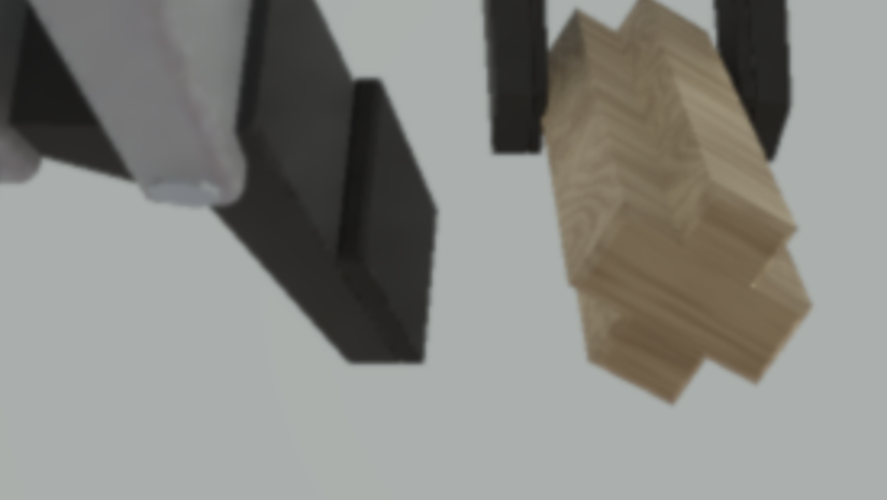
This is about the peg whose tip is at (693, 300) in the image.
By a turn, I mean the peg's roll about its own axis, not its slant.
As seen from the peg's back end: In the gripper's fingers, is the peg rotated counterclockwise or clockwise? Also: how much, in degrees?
counterclockwise, 29.0°
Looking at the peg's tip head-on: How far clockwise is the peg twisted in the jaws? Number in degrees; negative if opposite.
29.0
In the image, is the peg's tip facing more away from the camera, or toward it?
toward
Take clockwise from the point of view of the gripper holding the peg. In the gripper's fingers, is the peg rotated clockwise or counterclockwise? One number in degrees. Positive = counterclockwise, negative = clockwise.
29.0
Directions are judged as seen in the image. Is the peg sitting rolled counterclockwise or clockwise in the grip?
clockwise
